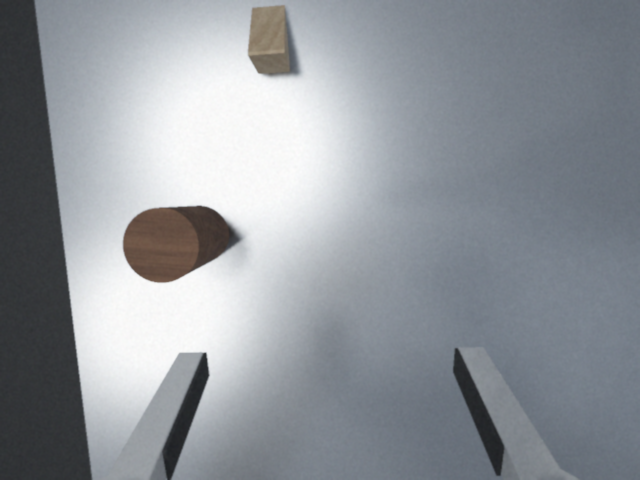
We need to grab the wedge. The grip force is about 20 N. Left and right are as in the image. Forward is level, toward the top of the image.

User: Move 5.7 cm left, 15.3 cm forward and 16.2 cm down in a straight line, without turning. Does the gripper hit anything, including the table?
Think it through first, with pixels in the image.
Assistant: Path of the gripper's tip: (330, 361) to (241, 44)
Height above the table: 19.8 cm to 3.7 cm
Nothing is in the way.
Answer: No.
